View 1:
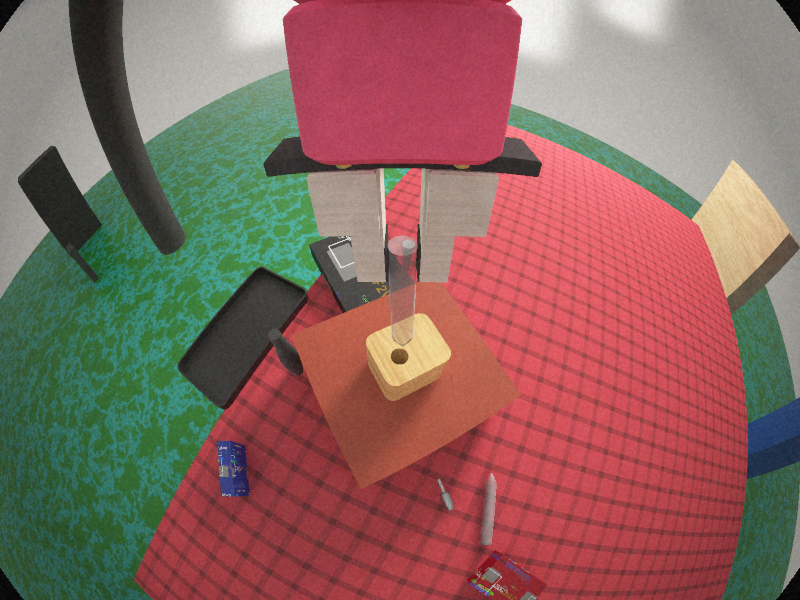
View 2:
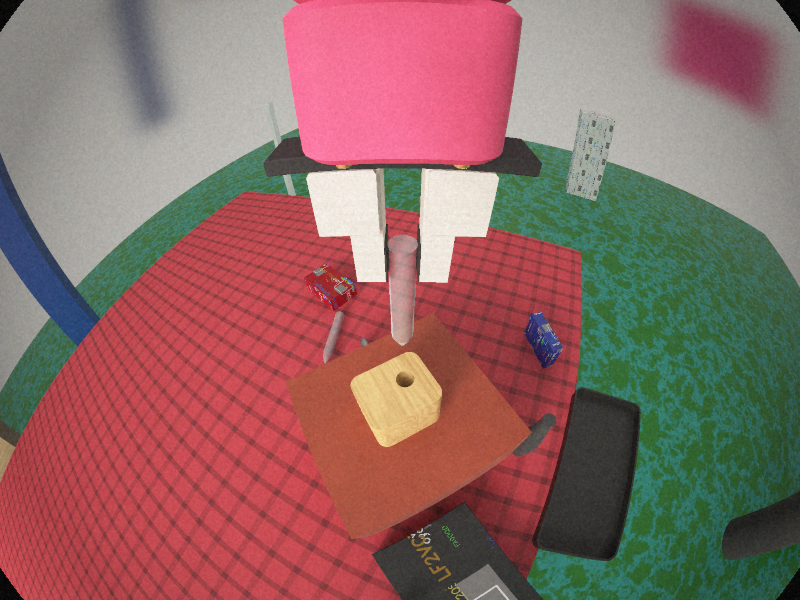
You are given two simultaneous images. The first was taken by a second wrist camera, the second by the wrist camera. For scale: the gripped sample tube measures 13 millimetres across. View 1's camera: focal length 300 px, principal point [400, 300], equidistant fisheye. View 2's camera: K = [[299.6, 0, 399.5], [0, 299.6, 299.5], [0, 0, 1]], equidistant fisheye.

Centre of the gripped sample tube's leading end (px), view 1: [402, 344]
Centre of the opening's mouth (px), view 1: [399, 356]
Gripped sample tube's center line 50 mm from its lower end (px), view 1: [402, 294]
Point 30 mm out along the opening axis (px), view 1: [402, 339]
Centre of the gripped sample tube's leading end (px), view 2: [402, 343]
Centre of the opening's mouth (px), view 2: [405, 379]
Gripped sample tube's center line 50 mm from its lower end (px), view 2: [402, 293]
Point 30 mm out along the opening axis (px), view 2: [402, 357]
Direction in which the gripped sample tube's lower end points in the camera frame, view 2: [0.01, 0.62, 0.78]
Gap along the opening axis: 36 mm
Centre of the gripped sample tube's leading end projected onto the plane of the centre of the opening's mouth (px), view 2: [405, 371]
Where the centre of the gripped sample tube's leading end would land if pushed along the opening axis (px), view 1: [399, 364]
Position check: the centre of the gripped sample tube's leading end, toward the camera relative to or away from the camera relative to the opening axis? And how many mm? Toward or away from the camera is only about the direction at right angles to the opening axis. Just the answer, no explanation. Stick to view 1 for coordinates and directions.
Toward, 7 mm
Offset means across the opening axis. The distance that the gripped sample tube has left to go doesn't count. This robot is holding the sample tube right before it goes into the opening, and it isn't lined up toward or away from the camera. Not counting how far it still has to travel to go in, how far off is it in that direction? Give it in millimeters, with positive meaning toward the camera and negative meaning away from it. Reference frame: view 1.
+7 mm
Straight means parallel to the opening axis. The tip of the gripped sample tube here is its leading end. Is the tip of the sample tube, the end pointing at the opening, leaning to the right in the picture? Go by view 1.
Yes
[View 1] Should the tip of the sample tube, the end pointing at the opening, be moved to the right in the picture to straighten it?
No
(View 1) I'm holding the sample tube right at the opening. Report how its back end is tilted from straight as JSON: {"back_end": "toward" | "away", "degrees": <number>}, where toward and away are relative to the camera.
{"back_end": "away", "degrees": 4}
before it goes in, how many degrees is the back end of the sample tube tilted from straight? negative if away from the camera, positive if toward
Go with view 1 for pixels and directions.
-4°
